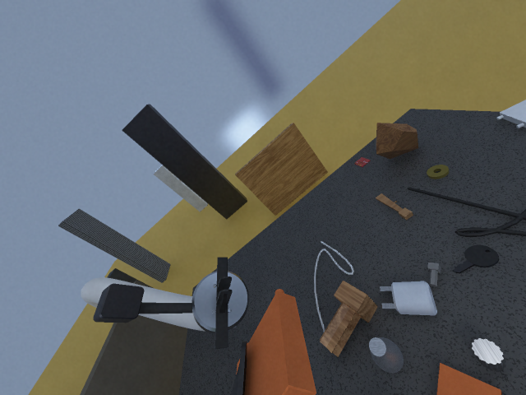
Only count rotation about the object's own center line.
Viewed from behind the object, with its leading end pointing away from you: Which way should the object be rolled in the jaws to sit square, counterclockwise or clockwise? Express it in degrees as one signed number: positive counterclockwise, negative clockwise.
23.6
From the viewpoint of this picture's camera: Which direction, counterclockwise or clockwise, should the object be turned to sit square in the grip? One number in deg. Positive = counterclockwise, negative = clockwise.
23.6
